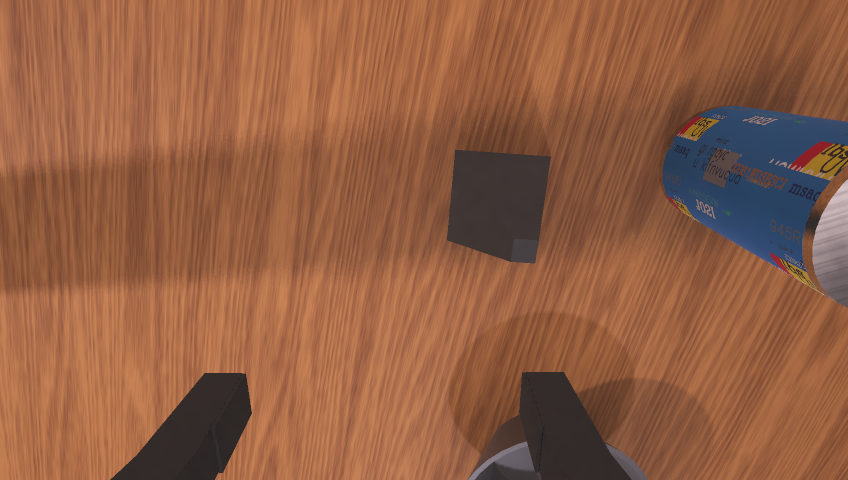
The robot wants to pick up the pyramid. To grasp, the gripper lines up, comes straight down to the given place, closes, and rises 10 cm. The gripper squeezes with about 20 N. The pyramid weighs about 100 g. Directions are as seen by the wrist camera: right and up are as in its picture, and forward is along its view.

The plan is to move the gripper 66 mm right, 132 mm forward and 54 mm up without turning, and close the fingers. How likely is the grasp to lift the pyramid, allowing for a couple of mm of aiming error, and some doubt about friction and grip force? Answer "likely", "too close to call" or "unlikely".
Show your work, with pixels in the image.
Open fingertips: [468, 209] and [597, 209]
Their height above the table: 42 mm
Way in: clear.
The fingers overlap it by 43 mm from their tips.
Width at the pads: 34 mm
Once gripped, the pads press on it about 15° from head-on.
Weight: about 100 g
Center of mass: [503, 212], 7 mm horizontally from the middle of where it's gripped
The pads can hold that.
Answer: likely

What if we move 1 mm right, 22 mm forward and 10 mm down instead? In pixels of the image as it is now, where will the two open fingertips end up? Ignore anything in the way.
[278, 404] and [508, 404]

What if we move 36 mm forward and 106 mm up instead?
[289, 27] and [498, 26]

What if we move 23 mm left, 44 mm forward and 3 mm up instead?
[227, 343] and [426, 343]

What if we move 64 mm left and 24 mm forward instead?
[63, 367] and [288, 367]

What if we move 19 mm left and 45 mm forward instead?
[242, 351] and [439, 350]

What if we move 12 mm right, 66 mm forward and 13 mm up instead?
[343, 306] and [518, 305]
